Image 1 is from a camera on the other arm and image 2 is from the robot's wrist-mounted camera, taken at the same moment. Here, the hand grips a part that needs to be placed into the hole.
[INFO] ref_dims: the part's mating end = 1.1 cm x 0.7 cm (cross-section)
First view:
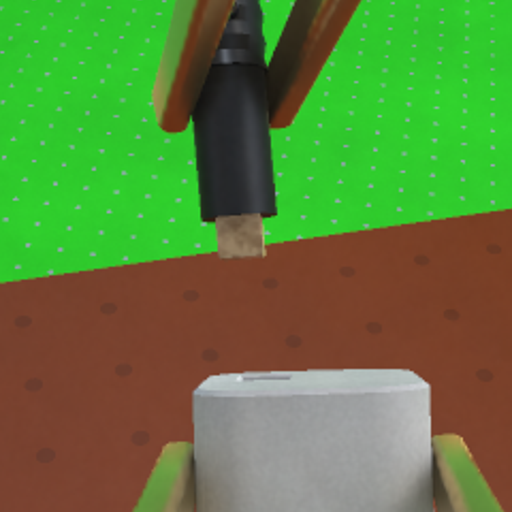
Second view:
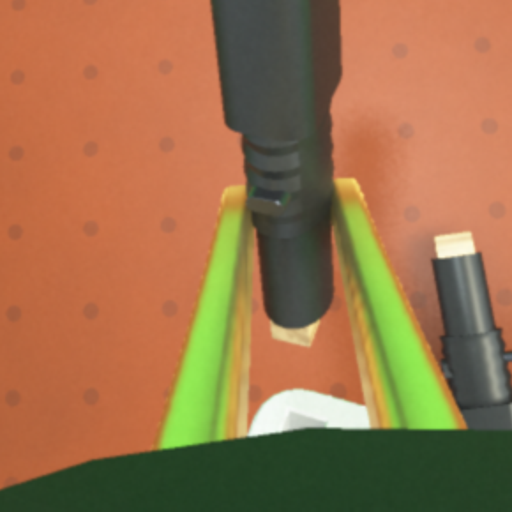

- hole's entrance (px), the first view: (264, 376)
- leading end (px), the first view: (242, 258)
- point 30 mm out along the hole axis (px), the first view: (258, 175)
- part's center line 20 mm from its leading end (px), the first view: (231, 133)
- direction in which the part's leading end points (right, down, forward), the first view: [0.09, 1.00, -0.03]
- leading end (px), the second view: (300, 320)
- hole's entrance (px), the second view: (298, 440)
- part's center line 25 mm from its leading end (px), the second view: (293, 217)
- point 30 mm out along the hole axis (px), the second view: (298, 331)
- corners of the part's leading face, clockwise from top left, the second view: (291, 294), (326, 302), (309, 346), (273, 338)
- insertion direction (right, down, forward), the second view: [0.02, 0.83, 0.56]
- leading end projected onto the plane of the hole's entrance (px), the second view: (300, 383)
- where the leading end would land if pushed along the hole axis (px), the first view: (246, 371)

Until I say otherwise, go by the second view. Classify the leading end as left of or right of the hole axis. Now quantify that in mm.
0.3 mm right

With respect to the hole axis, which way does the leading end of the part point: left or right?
right

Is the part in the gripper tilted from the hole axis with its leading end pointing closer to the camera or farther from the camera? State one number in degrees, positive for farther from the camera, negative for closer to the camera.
-1

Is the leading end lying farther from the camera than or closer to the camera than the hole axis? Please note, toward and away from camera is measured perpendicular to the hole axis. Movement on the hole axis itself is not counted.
farther

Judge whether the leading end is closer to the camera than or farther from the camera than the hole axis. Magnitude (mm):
12.1 mm farther

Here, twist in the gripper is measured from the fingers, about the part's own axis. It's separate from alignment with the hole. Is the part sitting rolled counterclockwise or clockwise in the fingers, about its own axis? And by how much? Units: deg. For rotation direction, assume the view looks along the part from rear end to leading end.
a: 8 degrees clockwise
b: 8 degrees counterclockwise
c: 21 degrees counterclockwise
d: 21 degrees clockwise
d

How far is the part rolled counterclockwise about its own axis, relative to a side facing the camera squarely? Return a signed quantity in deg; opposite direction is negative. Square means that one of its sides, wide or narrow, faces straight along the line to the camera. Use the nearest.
-21
